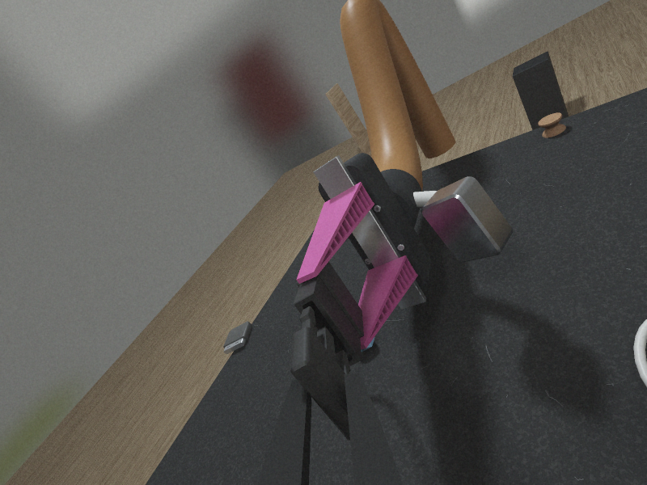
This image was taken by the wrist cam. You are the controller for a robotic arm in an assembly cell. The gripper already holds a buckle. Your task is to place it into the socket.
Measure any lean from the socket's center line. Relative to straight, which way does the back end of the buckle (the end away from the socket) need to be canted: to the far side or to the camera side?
Camera side
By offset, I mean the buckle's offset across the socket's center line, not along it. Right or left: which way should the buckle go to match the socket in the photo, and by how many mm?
Right, 1.3 mm
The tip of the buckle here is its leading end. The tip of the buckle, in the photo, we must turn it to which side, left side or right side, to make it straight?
right
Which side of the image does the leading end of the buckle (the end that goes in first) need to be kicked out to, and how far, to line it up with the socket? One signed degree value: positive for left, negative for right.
-7°
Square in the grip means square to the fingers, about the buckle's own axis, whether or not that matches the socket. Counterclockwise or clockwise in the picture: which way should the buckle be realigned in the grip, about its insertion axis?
clockwise
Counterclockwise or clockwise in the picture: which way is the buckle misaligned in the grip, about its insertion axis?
counterclockwise
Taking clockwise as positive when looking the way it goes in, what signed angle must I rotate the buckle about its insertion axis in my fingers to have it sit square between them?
26°
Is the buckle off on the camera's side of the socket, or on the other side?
the camera's side
